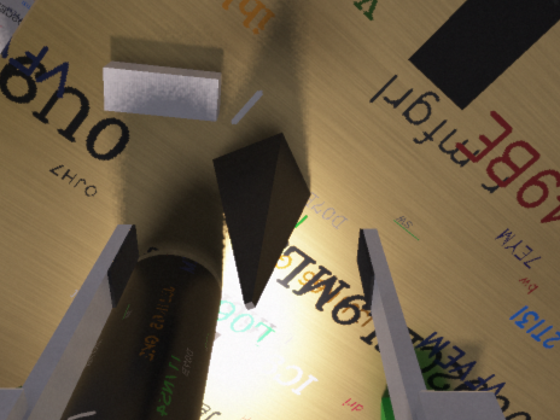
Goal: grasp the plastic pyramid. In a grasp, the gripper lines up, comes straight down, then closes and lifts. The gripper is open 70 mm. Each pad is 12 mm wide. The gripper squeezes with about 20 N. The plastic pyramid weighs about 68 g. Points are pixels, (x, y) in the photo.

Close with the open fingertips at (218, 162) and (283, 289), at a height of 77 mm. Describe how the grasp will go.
It's held firmly, and lifts cleanly.
